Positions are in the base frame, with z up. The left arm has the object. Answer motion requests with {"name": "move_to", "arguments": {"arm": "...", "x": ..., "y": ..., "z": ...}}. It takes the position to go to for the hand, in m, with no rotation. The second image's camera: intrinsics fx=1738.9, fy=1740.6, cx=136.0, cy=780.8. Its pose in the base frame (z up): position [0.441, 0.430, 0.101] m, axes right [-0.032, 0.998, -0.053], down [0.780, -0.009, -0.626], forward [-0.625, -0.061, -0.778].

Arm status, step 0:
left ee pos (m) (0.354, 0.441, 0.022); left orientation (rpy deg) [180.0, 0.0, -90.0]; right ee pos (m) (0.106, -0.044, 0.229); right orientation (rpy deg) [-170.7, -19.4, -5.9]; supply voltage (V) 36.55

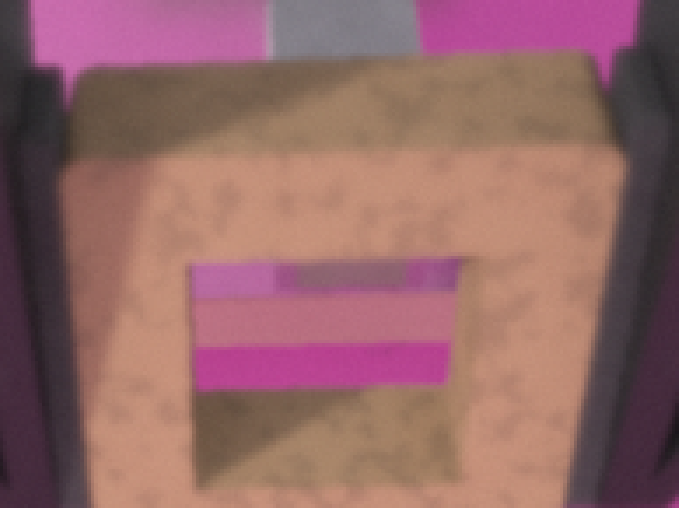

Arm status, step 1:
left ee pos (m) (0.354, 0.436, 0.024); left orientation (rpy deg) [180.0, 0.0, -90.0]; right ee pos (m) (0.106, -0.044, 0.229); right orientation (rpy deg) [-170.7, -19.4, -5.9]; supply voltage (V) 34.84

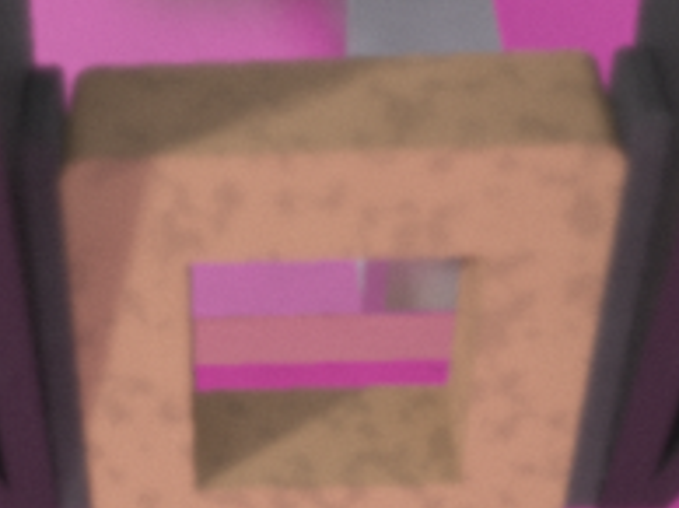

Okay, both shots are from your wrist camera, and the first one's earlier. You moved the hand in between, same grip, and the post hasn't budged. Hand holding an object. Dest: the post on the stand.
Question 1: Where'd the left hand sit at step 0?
(0.354, 0.441, 0.022)
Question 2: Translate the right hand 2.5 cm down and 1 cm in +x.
{"name": "move_to", "arguments": {"arm": "right", "x": 0.116, "y": -0.044, "z": 0.204}}
